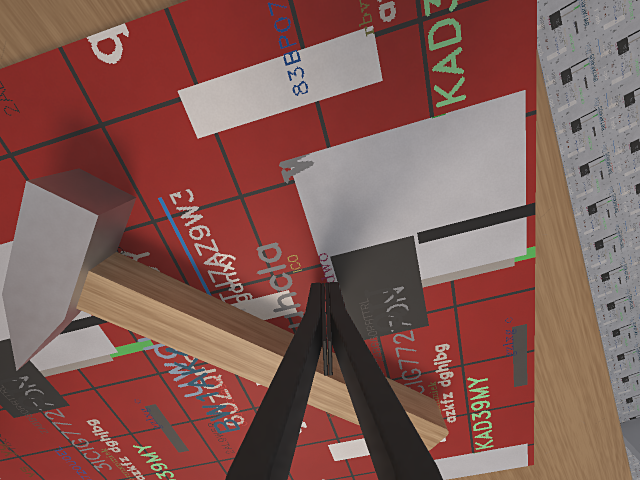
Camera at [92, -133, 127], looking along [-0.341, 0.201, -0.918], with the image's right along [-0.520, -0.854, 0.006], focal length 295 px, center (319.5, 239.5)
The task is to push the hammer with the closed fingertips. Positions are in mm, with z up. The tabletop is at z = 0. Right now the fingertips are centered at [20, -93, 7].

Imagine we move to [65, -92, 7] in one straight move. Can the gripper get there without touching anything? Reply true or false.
true
